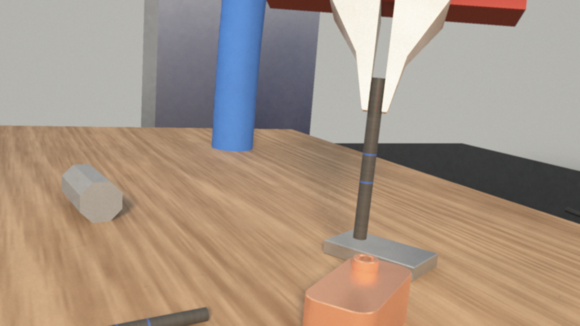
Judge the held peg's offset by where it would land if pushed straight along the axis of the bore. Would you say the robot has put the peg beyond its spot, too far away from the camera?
No

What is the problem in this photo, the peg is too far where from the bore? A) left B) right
A

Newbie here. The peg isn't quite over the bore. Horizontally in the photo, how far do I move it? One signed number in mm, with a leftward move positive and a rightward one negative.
-3.8 mm

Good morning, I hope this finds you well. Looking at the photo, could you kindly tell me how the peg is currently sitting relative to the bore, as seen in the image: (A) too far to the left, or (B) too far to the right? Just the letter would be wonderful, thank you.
A
